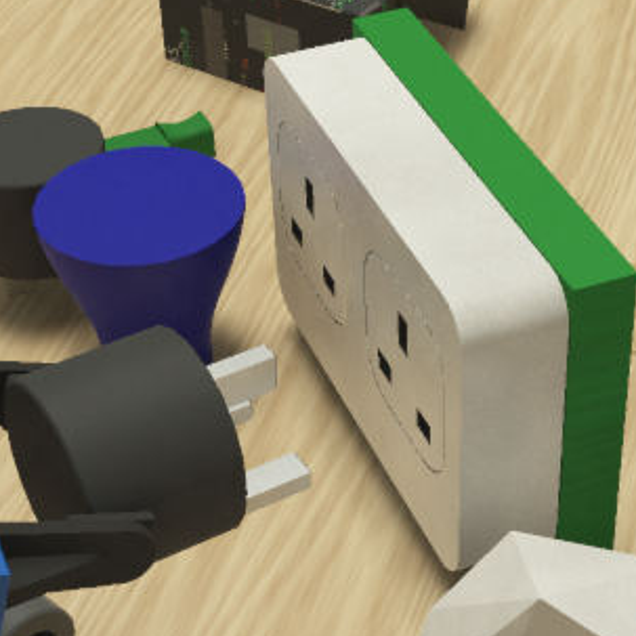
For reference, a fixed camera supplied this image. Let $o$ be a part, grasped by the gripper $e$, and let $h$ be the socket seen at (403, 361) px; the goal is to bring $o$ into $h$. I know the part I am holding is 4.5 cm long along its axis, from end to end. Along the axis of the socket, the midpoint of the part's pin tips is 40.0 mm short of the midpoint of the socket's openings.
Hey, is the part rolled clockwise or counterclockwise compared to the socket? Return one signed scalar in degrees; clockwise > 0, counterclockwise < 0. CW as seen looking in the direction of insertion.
3

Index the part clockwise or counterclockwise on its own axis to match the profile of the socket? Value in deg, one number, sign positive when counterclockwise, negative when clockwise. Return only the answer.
3

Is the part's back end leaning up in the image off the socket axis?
No

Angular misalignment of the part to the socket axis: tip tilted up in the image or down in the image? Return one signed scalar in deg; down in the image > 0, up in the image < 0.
-6

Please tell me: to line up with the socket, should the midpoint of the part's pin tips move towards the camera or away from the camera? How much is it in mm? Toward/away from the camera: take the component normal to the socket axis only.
45 mm away

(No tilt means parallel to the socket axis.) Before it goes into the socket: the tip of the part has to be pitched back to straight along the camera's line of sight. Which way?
Toward the lens

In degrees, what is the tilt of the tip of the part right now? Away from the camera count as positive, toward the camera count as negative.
+9°

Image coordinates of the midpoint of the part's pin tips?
x=273, y=396

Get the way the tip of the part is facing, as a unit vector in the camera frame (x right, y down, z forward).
[0.85, -0.36, 0.40]

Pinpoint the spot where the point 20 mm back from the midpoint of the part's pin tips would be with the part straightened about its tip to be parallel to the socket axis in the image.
x=170, y=424

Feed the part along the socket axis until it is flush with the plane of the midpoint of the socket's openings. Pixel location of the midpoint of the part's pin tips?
x=470, y=343
